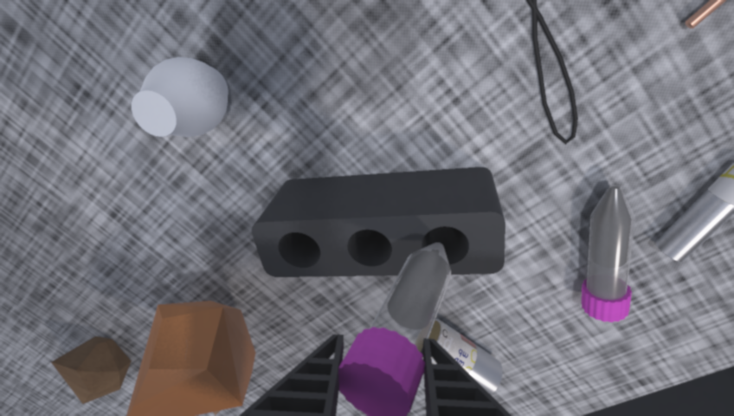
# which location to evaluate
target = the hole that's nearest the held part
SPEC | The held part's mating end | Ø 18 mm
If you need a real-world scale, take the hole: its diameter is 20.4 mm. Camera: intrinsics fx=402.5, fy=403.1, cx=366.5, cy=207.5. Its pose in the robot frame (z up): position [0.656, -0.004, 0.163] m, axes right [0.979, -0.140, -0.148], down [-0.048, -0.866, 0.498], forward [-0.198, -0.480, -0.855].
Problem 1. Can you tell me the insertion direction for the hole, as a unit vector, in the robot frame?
[0.00, 0.00, -1.00]

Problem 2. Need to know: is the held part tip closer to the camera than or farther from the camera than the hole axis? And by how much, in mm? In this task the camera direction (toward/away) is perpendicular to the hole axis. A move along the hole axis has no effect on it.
closer, 2.9 mm

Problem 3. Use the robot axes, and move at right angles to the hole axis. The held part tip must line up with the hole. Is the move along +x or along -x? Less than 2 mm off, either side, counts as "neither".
+x

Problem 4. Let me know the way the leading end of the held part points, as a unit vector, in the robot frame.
[0.25, -0.03, -0.97]

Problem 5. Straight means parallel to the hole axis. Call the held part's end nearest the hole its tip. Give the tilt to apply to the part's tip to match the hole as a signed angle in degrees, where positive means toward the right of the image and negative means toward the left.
-14°

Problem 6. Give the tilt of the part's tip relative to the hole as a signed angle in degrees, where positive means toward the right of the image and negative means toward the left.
+14°

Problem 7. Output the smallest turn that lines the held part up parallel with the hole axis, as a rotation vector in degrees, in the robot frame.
[2, 14, 0]
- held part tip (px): (438, 247)
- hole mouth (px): (445, 246)
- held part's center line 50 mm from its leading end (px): (399, 331)
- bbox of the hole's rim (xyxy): [421, 226, 469, 264]
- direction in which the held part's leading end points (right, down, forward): [0.39, -0.47, 0.79]
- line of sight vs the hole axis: 35°
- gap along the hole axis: 4.7 mm
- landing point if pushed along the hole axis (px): (438, 240)
